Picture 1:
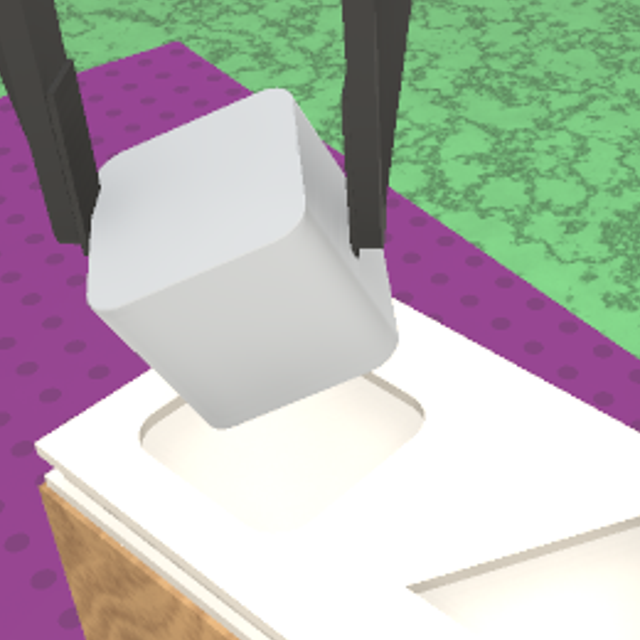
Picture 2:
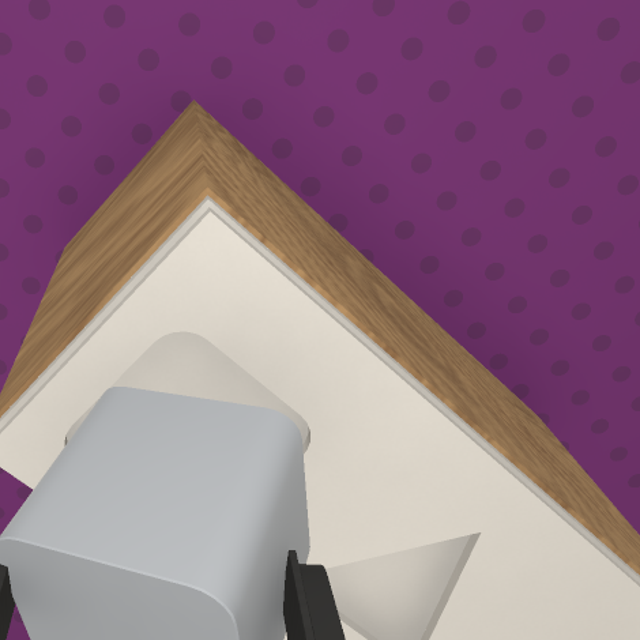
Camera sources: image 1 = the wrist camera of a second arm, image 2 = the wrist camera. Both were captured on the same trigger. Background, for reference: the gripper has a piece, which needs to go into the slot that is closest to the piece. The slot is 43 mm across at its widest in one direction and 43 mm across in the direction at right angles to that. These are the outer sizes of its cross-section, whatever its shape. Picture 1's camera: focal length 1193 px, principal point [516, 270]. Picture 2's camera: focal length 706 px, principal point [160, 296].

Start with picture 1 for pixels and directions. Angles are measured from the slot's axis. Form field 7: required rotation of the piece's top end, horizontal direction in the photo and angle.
Right, 23°
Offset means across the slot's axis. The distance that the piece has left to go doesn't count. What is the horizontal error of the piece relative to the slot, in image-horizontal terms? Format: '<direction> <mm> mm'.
right 4.3 mm
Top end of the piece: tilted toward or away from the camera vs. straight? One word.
toward
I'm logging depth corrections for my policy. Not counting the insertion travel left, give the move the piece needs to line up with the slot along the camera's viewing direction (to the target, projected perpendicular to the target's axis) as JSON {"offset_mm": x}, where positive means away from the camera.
{"offset_mm": -6.1}
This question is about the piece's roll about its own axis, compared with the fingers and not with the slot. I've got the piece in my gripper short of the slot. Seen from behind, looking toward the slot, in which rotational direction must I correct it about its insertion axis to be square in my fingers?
Clockwise
